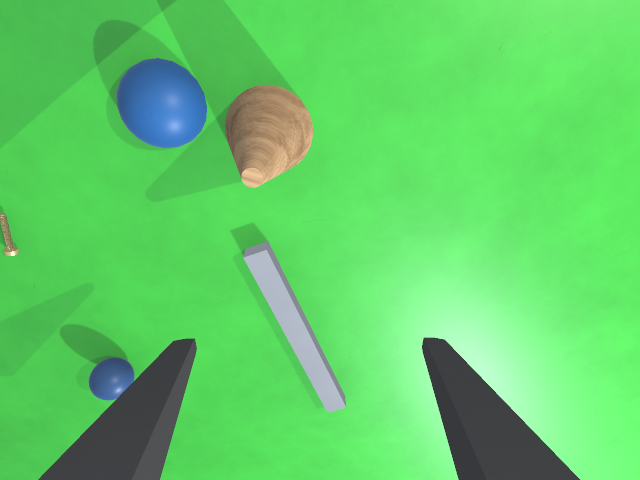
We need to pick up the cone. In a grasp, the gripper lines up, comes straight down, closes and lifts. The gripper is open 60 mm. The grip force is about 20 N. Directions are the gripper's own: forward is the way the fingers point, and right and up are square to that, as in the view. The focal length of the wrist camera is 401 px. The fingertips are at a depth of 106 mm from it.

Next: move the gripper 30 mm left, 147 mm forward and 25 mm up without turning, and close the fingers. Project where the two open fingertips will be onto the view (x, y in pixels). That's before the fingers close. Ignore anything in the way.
(201, 120) and (309, 121)

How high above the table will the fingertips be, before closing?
75 mm

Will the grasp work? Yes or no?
No
